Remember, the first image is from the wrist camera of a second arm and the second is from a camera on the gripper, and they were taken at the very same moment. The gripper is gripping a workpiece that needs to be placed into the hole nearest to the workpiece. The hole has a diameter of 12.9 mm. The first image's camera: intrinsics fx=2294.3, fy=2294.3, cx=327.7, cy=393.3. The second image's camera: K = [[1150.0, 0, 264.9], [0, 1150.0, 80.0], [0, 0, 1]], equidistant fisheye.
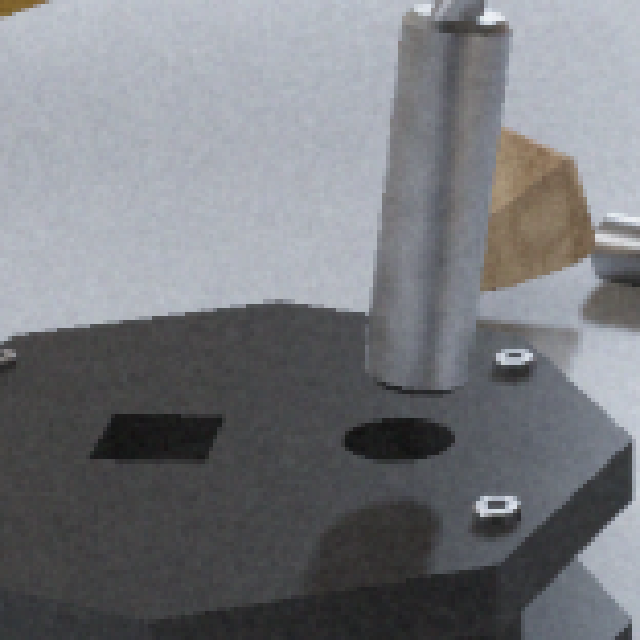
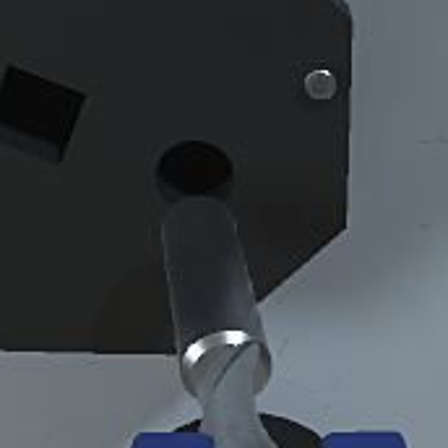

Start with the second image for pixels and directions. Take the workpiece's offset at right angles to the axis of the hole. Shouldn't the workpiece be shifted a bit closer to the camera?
Yes
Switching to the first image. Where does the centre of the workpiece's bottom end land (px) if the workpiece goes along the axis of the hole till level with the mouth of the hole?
[417, 452]
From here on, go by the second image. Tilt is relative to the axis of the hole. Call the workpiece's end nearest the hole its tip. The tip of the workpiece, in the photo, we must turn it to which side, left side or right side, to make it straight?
right
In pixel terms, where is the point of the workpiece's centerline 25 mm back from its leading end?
[214, 309]
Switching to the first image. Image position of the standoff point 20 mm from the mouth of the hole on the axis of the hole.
[393, 271]
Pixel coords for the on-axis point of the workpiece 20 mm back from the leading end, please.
[435, 206]
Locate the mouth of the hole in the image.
[398, 439]
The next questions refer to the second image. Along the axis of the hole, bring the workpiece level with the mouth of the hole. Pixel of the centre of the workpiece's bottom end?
[200, 201]
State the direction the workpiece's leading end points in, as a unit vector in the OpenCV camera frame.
[-0.14, -0.34, 0.93]
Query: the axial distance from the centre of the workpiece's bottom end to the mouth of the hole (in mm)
8.5
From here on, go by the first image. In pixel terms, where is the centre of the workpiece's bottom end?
[415, 381]
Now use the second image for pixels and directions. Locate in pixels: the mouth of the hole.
[194, 177]
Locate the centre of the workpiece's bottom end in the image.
[197, 225]
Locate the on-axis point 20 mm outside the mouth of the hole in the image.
[187, 234]
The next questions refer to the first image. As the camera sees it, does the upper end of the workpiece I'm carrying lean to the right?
Yes
